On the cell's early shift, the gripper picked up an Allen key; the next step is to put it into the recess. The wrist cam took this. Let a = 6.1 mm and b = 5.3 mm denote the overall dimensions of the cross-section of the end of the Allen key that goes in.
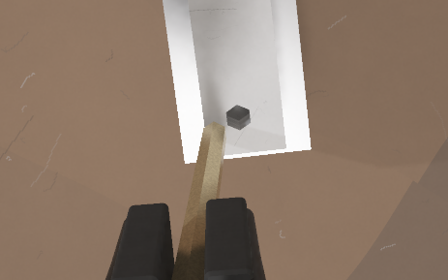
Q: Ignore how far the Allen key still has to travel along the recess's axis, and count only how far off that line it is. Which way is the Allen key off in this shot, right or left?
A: It's off to the left.
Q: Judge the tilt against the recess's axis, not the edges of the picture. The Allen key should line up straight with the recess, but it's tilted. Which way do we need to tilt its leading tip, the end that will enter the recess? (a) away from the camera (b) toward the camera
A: a
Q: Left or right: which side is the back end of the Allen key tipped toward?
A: Left
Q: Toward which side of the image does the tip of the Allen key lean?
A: Right
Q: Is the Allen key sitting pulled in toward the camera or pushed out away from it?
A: Pushed out away from the camera, 2.9 mm.
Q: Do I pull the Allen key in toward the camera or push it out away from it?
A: Pull it in toward the camera, 2.9 mm.
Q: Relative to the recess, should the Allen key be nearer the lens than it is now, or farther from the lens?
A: Nearer
